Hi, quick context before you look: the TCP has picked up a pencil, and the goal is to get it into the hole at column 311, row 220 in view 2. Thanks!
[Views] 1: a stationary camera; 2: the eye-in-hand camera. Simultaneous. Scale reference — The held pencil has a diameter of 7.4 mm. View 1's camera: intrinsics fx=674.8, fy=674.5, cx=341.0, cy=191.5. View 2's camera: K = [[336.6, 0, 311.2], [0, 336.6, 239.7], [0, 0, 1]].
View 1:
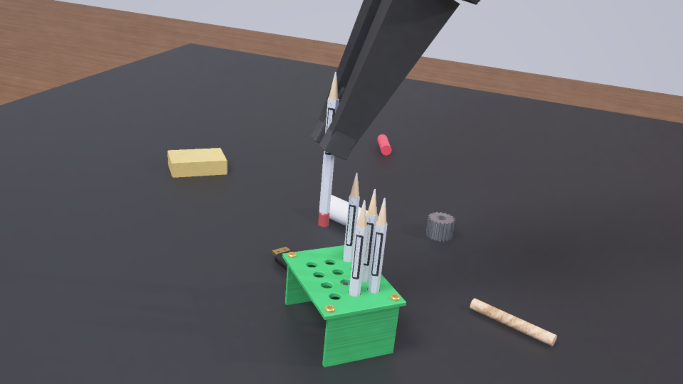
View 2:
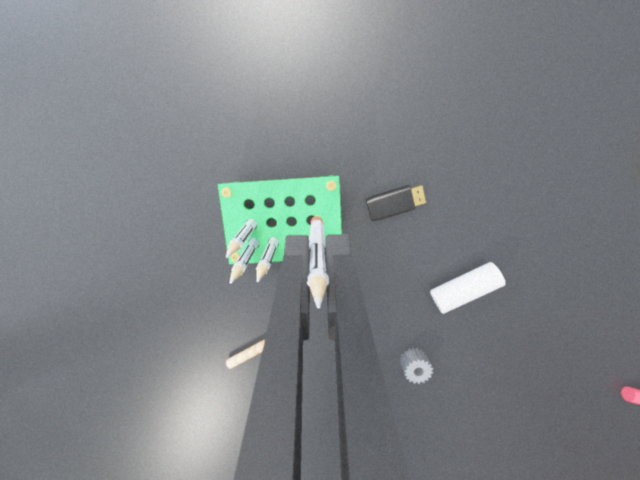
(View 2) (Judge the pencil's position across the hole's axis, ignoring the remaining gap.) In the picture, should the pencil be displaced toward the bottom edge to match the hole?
Yes
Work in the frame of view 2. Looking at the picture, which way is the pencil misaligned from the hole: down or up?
Up
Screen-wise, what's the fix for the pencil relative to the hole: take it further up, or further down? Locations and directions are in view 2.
Take it further down on the screen.
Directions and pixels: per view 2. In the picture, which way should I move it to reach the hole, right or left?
left
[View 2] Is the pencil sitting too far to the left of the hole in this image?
No
